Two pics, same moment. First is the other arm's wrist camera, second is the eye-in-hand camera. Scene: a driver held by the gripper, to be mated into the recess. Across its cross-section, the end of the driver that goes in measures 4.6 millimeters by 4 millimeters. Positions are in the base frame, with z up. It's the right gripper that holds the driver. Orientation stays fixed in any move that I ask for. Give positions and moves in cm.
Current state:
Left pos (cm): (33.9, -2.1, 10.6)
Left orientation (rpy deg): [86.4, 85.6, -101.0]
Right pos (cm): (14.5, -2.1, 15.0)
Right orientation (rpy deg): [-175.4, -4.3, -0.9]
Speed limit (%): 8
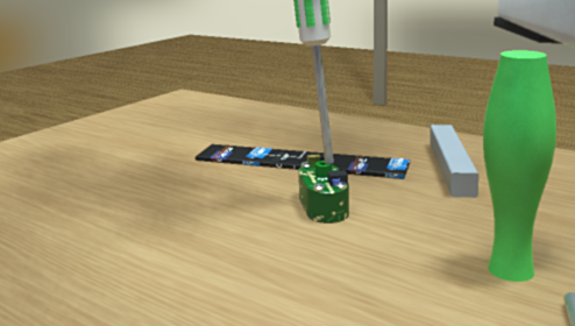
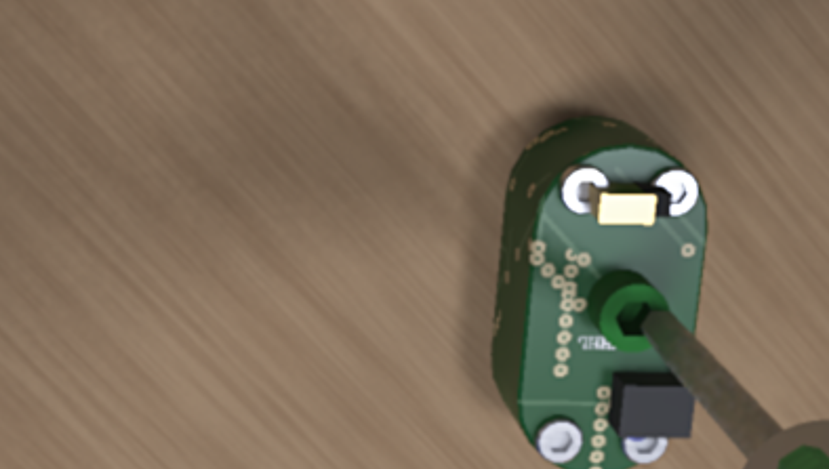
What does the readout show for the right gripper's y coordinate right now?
-2.1
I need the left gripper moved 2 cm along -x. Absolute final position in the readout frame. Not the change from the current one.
(31.9, -2.1, 10.6)
